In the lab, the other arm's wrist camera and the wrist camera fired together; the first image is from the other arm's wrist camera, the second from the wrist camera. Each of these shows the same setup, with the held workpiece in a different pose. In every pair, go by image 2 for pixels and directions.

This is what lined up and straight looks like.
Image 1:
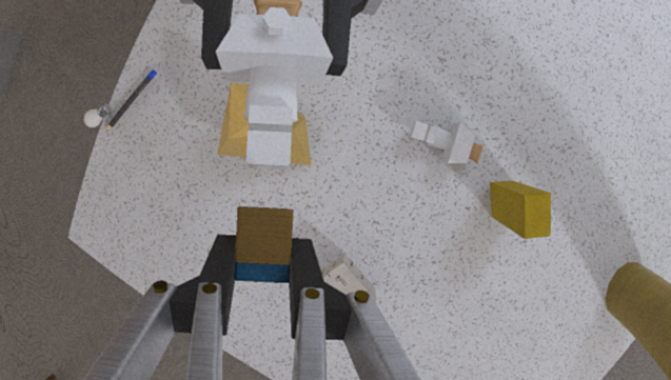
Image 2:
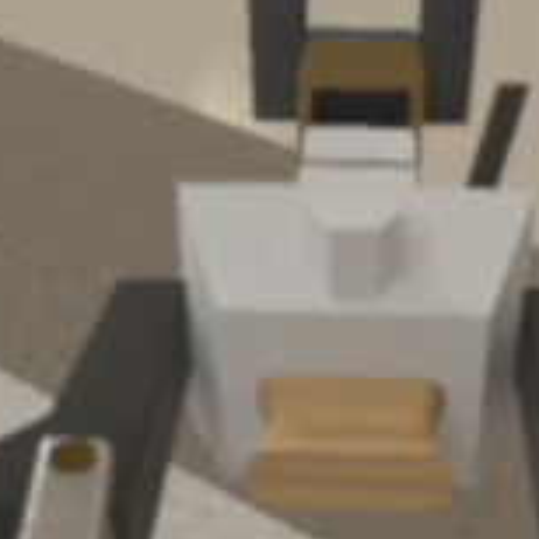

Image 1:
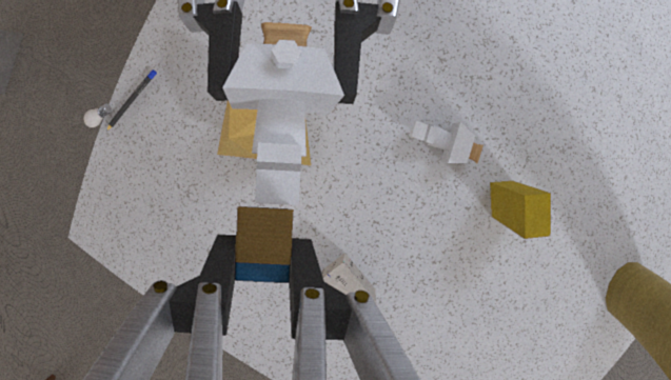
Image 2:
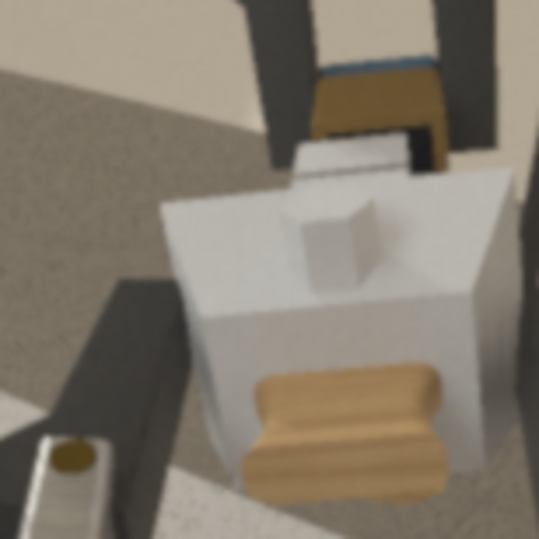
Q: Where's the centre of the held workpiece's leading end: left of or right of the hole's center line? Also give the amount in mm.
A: Left, 3.8 mm
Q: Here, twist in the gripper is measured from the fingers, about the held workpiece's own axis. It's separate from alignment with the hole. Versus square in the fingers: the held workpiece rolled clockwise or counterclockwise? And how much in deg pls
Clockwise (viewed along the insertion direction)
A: Counterclockwise, 8°
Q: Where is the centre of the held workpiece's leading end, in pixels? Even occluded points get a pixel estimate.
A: (358, 186)
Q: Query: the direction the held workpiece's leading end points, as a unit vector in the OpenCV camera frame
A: [0.01, -0.51, 0.86]

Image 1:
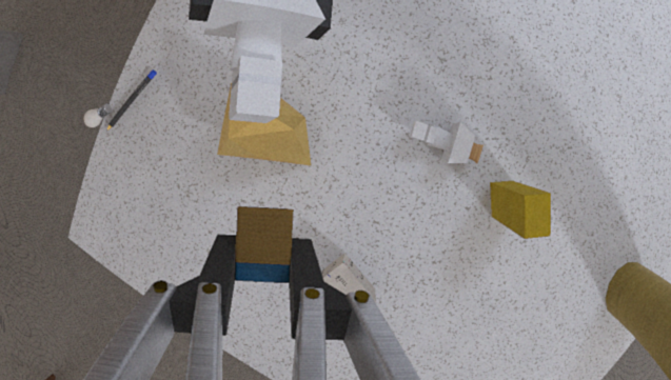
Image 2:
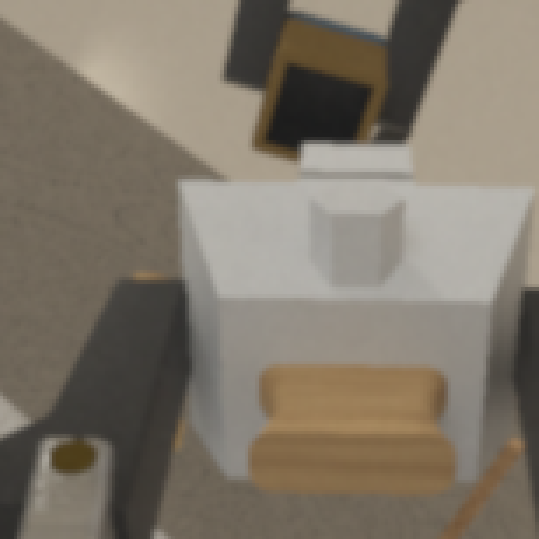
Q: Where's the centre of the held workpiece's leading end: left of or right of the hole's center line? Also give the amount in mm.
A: Right, 7.0 mm
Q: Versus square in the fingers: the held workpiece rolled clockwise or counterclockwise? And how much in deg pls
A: 0°
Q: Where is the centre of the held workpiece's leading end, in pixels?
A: (355, 192)
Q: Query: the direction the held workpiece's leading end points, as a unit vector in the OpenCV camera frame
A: [0.00, -0.48, 0.87]

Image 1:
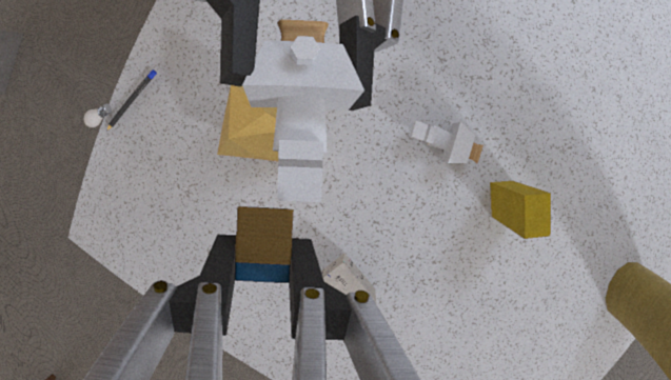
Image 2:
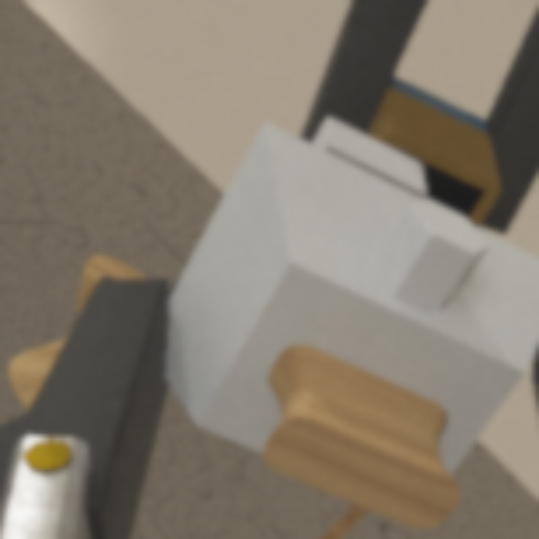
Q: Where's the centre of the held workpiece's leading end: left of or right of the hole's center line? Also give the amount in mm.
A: Left, 10.2 mm
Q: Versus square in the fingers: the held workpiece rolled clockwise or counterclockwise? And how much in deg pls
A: Clockwise, 28°
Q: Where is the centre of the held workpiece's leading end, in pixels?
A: (348, 181)
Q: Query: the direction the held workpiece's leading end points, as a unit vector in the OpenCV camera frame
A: [-0.03, -0.52, 0.85]
